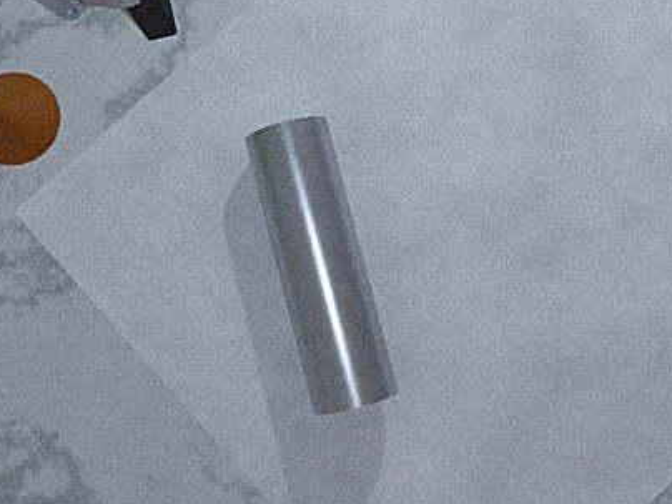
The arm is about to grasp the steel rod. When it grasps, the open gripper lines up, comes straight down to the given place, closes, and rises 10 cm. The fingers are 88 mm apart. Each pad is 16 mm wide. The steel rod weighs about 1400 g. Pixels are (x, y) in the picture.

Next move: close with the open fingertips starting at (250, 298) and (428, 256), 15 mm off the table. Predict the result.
It's held firmly, and lifts cleanly.
